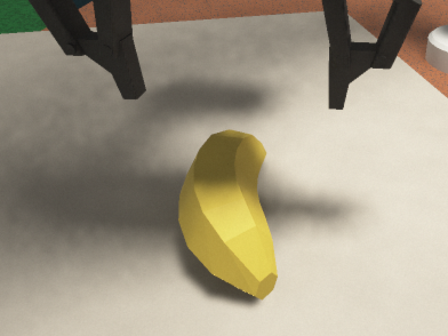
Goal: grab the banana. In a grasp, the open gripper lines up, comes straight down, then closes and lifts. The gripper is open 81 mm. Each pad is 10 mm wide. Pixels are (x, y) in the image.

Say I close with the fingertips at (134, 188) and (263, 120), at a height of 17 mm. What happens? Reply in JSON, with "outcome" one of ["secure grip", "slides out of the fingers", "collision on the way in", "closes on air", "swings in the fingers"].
{"outcome": "slides out of the fingers"}
